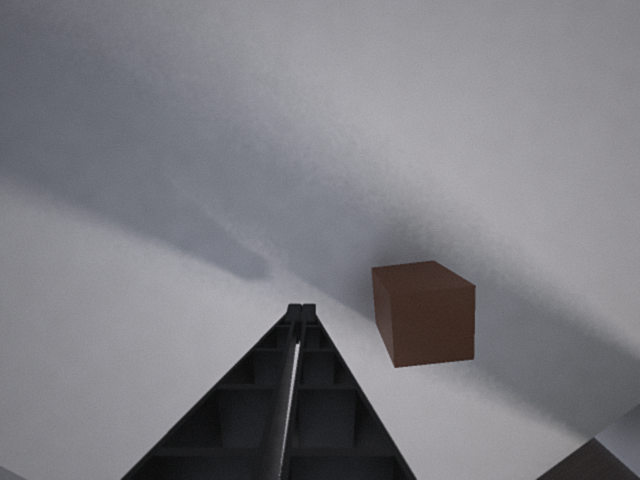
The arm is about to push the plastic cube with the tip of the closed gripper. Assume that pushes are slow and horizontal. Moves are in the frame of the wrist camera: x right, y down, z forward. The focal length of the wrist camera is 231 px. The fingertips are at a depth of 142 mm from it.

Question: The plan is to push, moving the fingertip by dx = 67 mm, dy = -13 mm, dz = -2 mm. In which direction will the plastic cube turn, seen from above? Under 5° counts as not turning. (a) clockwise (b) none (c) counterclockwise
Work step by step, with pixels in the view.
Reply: The push goes from (302, 313) to (412, 294).
In the view, it goes mostly right.
The center of mass is at (416, 308).
The push's line passes above the center of mass.
Pushing right, above the center of mass, turns it clockwise.
Answer: a

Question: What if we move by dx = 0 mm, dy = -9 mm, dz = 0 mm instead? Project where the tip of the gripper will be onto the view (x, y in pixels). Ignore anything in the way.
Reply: (302, 298)

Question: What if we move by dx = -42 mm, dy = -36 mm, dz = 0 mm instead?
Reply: (234, 255)
